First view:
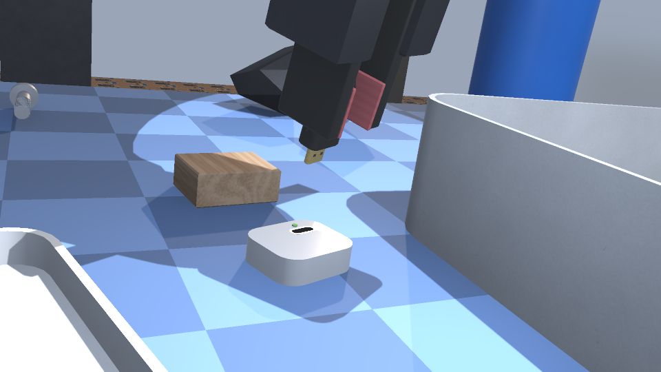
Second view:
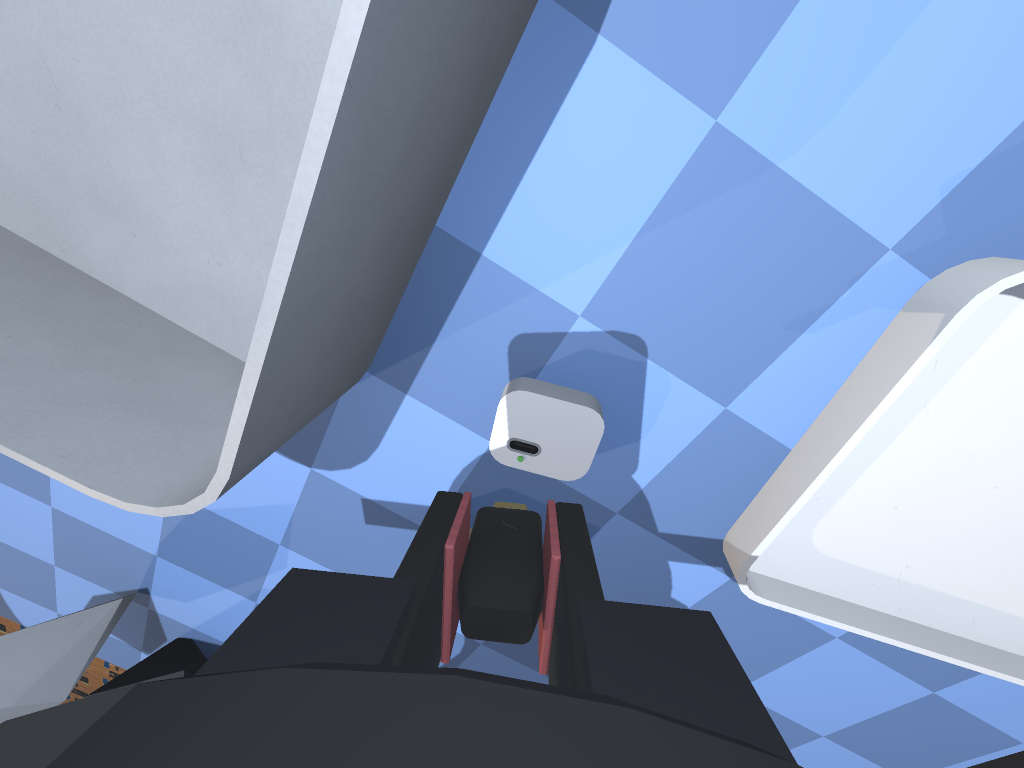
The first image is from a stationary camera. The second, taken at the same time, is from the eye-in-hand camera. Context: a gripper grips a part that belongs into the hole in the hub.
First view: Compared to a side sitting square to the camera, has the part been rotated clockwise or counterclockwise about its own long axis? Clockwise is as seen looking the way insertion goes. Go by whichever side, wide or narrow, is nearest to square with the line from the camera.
Clockwise
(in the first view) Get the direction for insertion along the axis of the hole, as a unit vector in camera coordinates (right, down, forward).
[-0.13, 0.94, 0.30]
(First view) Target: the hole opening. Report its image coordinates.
(302, 230)
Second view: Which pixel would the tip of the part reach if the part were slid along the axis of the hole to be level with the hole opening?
(521, 446)
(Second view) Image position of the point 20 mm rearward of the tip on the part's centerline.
(503, 563)
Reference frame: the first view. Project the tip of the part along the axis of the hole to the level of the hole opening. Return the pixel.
(303, 229)
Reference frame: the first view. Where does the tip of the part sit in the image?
(312, 161)
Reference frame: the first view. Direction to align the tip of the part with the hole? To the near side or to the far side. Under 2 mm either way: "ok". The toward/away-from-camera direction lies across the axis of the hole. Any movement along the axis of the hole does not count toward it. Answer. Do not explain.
ok
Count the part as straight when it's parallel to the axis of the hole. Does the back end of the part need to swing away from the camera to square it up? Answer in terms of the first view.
Yes
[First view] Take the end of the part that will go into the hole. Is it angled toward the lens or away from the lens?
Away from the lens
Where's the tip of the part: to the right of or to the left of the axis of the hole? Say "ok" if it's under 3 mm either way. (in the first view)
ok
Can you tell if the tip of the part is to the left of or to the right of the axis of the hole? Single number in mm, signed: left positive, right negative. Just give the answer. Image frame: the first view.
-0.4
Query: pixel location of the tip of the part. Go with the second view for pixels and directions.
(510, 506)
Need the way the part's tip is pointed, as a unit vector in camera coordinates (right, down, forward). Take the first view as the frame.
[-0.27, 0.84, 0.46]
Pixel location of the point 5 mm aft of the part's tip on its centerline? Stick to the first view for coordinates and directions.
(316, 148)
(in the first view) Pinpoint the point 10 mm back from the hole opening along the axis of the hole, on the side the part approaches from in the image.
(306, 203)
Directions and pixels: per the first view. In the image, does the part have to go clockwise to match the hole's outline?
Yes.
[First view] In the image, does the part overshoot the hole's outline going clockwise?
No.
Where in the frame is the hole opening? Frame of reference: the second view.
(523, 447)
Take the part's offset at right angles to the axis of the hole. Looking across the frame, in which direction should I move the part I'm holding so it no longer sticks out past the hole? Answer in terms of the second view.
To the right.
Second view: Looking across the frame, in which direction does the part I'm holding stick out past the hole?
To the left.
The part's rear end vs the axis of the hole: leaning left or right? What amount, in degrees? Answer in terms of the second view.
2.2 deg right
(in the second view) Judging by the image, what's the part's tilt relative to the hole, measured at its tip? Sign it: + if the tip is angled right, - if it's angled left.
-2.2°
